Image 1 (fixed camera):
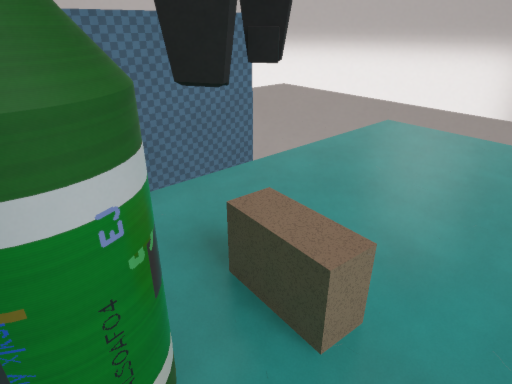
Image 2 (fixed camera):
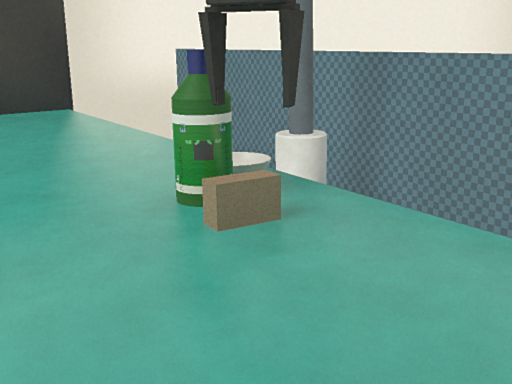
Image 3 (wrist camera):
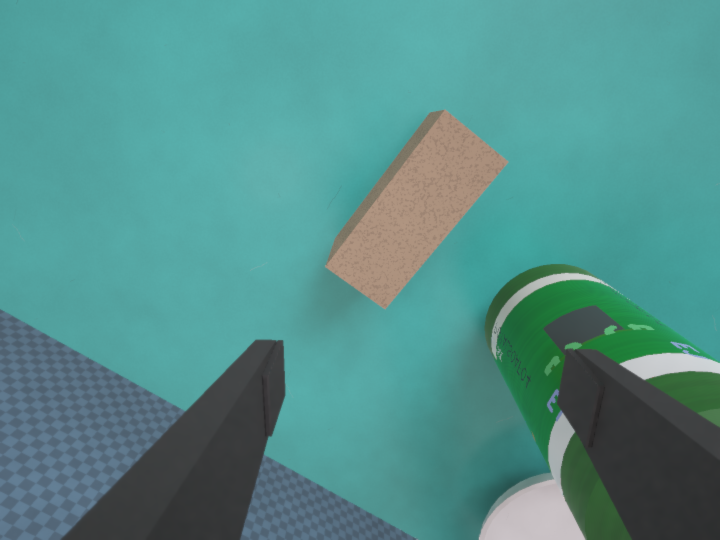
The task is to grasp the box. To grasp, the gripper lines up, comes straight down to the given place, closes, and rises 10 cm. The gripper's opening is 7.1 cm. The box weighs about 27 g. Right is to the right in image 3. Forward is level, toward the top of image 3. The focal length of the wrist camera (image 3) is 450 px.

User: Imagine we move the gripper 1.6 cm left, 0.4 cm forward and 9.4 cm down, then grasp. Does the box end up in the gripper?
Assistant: Yes
